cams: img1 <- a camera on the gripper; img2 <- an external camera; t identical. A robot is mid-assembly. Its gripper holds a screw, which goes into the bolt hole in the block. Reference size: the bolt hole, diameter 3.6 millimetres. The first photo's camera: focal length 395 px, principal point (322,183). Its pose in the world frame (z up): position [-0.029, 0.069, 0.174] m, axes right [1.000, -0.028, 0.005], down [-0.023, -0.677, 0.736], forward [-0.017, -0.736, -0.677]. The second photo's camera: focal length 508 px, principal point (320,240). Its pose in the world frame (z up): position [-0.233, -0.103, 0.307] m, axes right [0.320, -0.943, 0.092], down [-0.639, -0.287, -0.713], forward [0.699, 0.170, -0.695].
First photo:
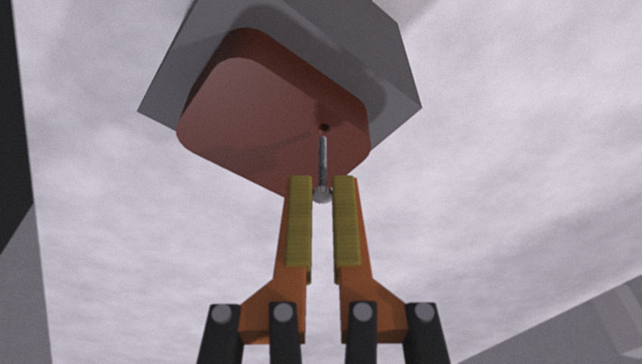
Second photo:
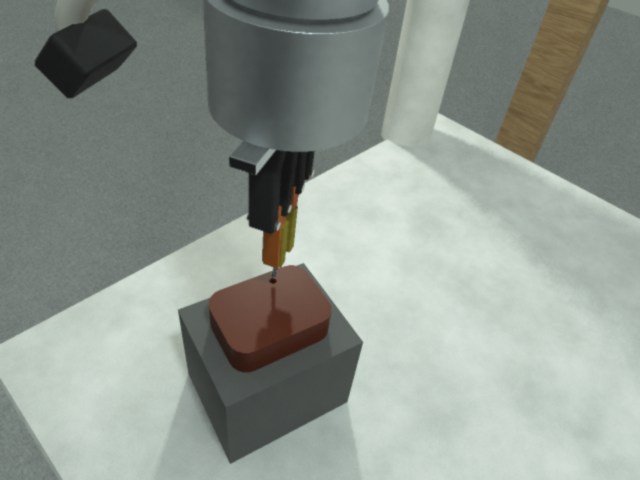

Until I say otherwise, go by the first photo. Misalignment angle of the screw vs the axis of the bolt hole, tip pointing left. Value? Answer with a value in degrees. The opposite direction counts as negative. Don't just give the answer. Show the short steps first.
Tip at (322,138)
20 mm back along its center line: (322,181)
If it were straight, that would be at (322,177)
The difference has a component of 0.6 px left
At about 2.95 px/mm, that's 0.6 / 2.95 = 0.2 mm
Its back end leans asin(0.2 / 20) = 1° that way, so its tip points right
=> -1
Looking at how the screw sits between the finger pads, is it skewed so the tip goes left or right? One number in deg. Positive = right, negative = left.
+1
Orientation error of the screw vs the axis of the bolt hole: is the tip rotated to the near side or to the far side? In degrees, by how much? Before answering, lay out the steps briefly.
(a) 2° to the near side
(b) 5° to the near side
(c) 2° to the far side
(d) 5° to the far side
Tip at (322,138)
20 mm back along its center line: (322,181)
If it were straight, that would be at (322,177)
The difference has a component of 3.7 px to the far side
At about 2.03 px/mm, that's 3.7 / 2.03 = 1.8 mm
Its back end leans asin(1.8 / 20) = 5° that way, so its tip points to the near side
=> b
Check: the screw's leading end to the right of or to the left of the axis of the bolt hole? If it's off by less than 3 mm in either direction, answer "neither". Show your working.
Tip at (322,138), bolt hole at (323,128)
Gap along the axis ≈ 5.1 mm
Pushed straight in, it lands at (322,129)
Its miss has a component of 1.4 px left
Scale that way ≈ 2.64 px/mm
Offset = 1.4 / 2.64 = 0.5 mm
=> neither
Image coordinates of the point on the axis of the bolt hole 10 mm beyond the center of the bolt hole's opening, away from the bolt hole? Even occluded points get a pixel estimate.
(324,146)
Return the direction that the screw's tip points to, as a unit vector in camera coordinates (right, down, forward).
[0.00, -0.79, 0.61]
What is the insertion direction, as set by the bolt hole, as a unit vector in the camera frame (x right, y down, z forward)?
[-0.01, -0.74, 0.68]
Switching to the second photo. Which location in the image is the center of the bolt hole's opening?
(273,280)
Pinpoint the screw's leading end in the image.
(273,276)
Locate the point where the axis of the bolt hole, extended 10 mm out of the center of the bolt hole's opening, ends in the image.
(273,270)
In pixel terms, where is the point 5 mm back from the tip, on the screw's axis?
(274,271)
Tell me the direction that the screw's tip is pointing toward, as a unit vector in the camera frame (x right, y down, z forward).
[-0.17, 0.68, 0.72]
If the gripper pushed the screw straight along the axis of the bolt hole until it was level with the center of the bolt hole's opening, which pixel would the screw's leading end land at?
(273,281)
